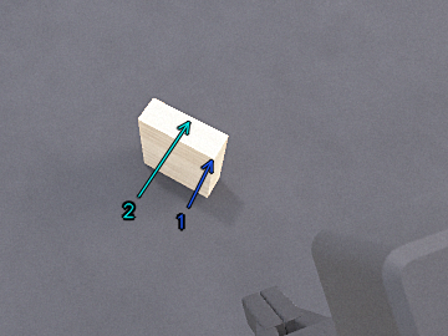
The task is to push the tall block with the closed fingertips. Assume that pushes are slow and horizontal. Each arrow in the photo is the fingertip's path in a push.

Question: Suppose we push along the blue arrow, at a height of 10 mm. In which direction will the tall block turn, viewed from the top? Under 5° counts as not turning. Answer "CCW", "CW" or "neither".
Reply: CCW

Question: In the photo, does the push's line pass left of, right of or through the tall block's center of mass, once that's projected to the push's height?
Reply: Right of it

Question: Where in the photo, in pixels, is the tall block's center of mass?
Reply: (181, 150)

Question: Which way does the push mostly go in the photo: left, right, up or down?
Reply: up
